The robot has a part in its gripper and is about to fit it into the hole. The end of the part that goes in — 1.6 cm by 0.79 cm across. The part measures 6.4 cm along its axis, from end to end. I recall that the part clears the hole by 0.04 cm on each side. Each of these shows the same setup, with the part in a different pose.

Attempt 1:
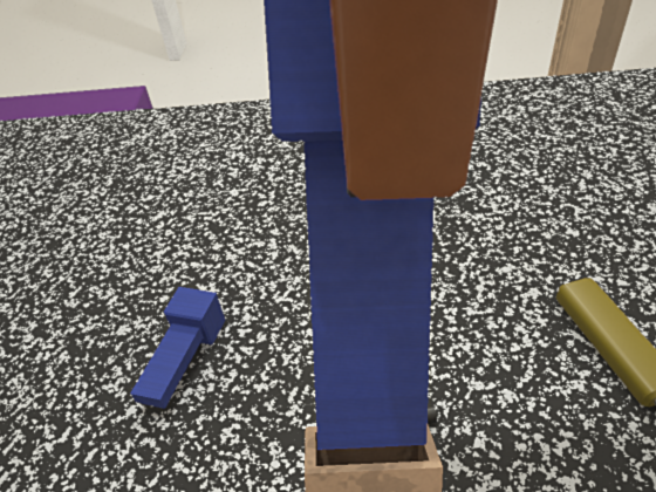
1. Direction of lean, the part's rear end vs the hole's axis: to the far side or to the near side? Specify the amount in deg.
0°
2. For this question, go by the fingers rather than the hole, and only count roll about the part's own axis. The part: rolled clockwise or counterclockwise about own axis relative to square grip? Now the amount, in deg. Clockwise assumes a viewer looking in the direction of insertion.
0°
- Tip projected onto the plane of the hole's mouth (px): (369, 445)
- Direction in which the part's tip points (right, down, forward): [0.03, 0.95, 0.32]

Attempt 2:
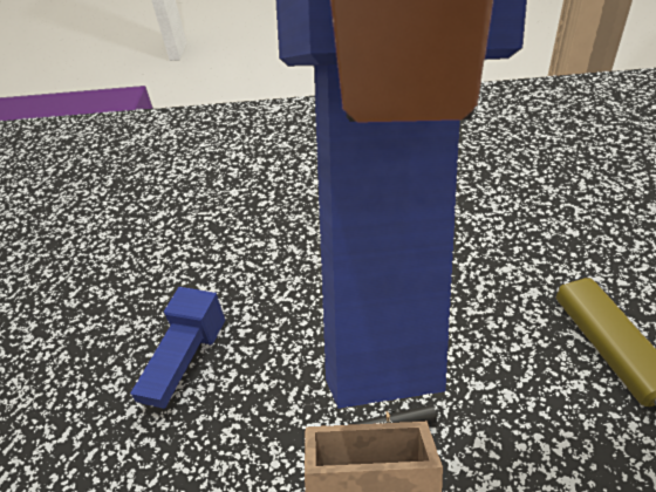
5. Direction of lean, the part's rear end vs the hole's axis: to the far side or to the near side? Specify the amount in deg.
Near side, 2°
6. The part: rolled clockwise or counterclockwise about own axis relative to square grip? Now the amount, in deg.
Counterclockwise, 20°
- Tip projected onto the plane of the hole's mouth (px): (384, 446)
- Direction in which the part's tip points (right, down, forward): [0.03, 0.93, 0.36]

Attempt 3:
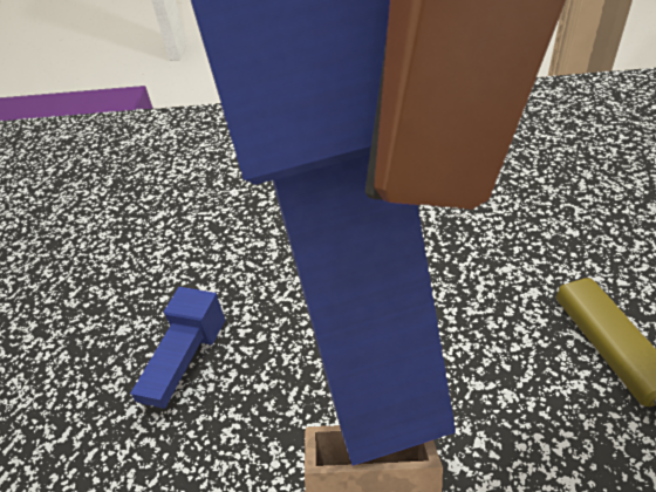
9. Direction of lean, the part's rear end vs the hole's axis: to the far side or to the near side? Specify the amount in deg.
Near side, 6°
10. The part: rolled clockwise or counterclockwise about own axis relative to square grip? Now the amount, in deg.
Clockwise, 11°
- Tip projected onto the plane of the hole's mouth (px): (396, 446)
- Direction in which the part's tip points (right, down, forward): [0.22, 0.89, 0.40]

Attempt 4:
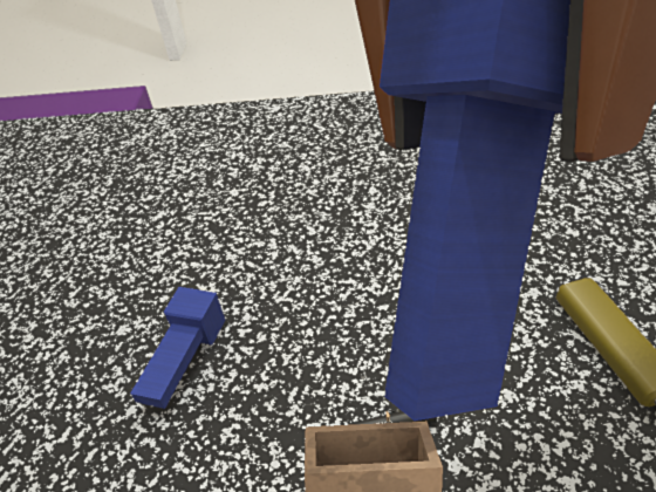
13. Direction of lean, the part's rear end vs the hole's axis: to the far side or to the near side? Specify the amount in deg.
Far side, 6°
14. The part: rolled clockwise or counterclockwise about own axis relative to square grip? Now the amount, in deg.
Clockwise, 12°
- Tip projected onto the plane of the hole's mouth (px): (439, 435)
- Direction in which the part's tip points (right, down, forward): [-0.11, 0.97, 0.24]

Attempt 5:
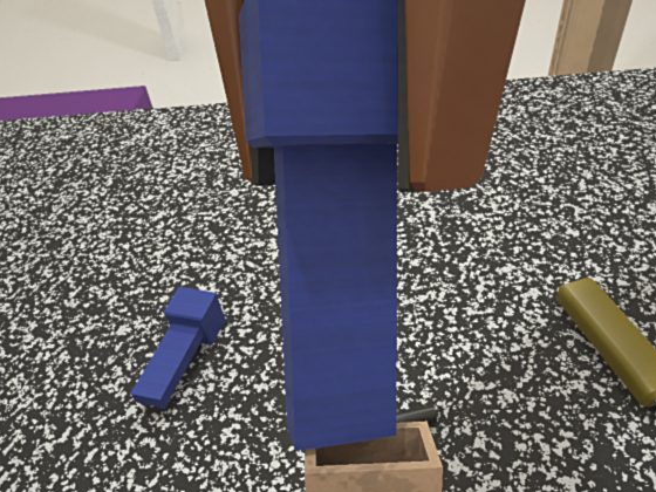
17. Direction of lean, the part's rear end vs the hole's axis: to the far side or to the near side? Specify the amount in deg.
Far side, 6°
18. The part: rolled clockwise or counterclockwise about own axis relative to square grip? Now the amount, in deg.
Clockwise, 28°
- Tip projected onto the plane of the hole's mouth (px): (340, 435)
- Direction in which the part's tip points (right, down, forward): [0.02, 0.97, 0.22]

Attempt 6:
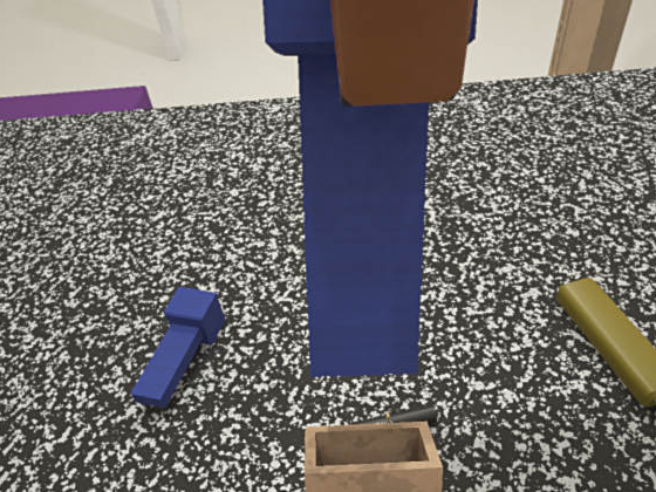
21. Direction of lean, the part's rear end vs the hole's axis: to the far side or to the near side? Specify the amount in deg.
Near side, 3°
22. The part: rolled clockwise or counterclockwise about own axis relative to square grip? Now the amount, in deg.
0°
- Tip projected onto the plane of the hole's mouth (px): (362, 429)
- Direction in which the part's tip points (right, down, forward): [0.02, 0.93, 0.37]

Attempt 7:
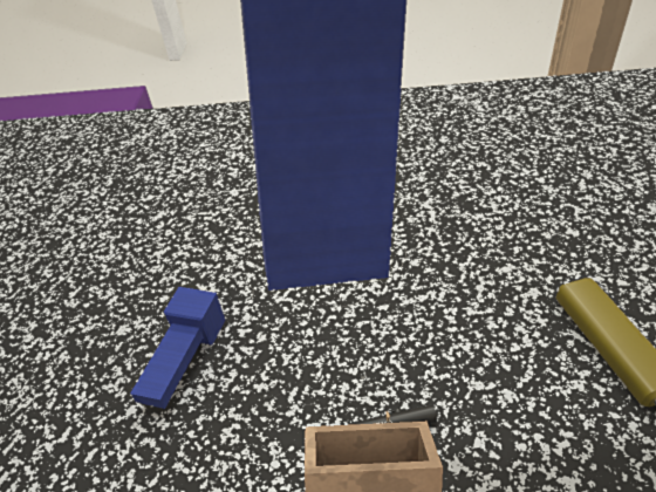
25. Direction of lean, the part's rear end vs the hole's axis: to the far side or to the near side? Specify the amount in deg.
Near side, 16°
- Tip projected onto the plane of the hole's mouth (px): (331, 449)
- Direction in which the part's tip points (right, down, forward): [0.00, 0.82, 0.57]

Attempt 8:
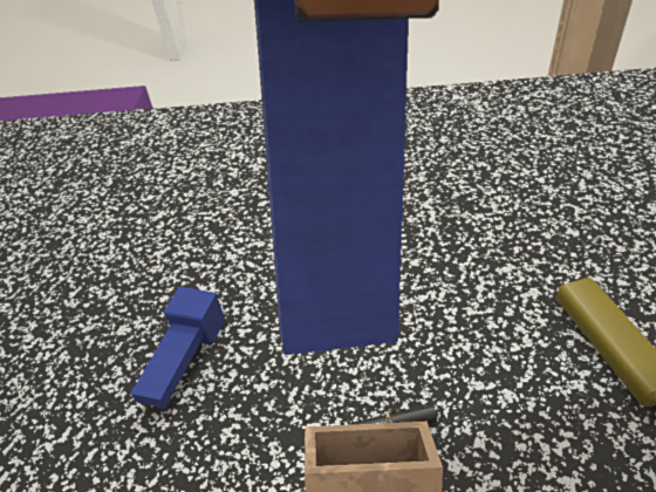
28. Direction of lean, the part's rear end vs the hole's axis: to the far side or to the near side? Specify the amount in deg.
Near side, 7°
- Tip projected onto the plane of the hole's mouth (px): (340, 445)
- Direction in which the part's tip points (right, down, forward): [0.02, 0.90, 0.44]
